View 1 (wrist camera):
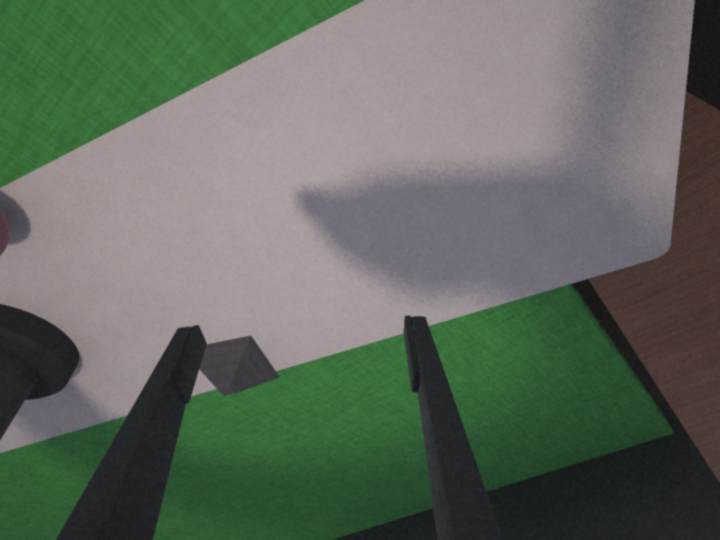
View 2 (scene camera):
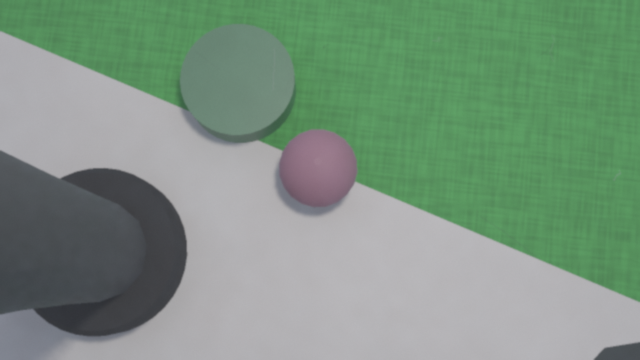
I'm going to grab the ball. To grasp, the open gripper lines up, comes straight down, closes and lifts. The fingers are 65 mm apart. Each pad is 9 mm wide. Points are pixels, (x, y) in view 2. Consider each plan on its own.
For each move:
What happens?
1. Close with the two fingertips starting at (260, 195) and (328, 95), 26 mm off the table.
It slips out as the fingers close.
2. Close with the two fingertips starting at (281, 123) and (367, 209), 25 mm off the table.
It's held firmly, and lifts cleanly.
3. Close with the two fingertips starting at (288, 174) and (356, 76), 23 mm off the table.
A finger hits the ball on the way in.
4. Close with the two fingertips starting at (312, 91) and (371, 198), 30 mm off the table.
It slips out as the fingers close.
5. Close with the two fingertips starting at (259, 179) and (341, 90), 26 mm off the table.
A finger catches its edge, and pushes it aside.
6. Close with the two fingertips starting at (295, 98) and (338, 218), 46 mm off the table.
The fingers miss it, and close on air.
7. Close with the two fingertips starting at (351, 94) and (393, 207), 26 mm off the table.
The fingers miss it, and close on air.
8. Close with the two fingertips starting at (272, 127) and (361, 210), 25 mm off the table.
It's held firmly, and lifts cleanly.
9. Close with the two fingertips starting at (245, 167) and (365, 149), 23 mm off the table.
It's held firmly, and lifts cleanly.
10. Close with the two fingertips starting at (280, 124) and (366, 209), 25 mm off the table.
It's held firmly, and lifts cleanly.
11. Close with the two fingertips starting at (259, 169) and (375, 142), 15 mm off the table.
It's held firmly, and lifts cleanly.
